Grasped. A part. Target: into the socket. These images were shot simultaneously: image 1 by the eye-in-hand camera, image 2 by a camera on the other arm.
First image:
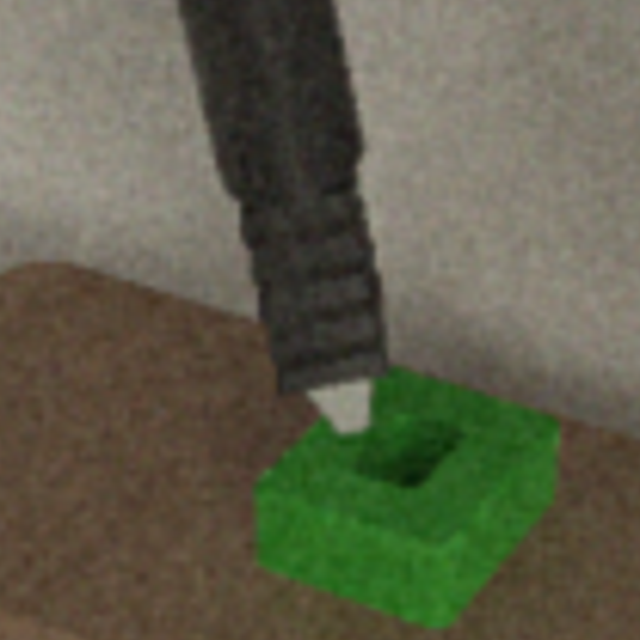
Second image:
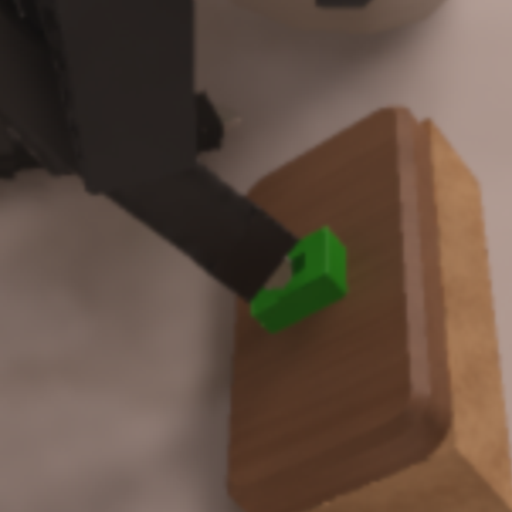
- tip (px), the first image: x=351, y=420
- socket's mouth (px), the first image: x=408, y=450
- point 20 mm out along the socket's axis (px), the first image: x=413, y=142
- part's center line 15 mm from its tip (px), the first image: x=297, y=183
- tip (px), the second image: x=285, y=280
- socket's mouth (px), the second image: x=288, y=269
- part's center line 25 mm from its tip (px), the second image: x=189, y=206
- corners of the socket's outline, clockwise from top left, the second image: x=271, y=269, x=305, y=251, x=305, y=269, x=270, y=287
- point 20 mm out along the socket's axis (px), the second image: x=215, y=189
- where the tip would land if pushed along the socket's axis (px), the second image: x=288, y=283
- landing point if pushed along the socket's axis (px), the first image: x=351, y=433
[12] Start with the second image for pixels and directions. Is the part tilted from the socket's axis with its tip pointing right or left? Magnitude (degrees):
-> 7° right
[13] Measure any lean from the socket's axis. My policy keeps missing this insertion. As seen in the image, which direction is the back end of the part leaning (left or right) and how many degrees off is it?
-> Left, 7 degrees
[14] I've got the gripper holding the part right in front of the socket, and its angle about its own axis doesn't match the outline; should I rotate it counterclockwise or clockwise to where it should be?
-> Rotate it 32° clockwise.
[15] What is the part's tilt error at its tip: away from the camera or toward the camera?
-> The tip is off by 12° away from the camera.
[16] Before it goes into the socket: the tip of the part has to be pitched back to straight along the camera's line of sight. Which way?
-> Toward the lens
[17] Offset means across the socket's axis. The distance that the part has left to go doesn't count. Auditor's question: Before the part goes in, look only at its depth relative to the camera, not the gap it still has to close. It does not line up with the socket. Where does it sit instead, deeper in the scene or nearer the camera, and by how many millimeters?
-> Nearer the camera, 3 mm
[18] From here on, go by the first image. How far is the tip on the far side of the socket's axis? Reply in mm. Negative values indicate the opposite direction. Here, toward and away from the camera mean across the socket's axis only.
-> 2
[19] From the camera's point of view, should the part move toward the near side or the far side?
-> Toward the near side.
